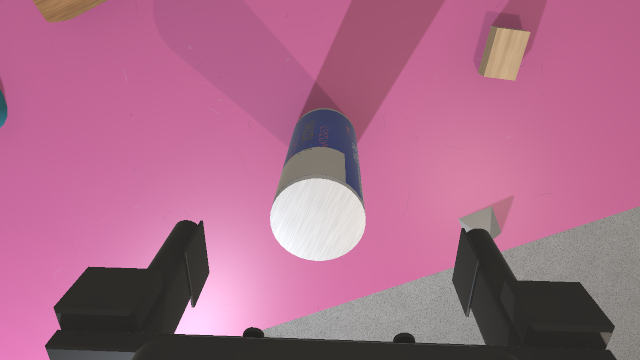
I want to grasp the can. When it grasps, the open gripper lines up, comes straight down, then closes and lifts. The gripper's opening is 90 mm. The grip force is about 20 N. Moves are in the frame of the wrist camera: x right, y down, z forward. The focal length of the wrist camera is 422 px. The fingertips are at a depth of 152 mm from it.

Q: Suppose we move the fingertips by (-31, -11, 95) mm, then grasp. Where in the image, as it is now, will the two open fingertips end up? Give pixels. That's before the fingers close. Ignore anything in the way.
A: (197, 202) and (350, 206)

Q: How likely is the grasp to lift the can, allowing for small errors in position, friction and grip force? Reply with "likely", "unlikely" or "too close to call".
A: unlikely
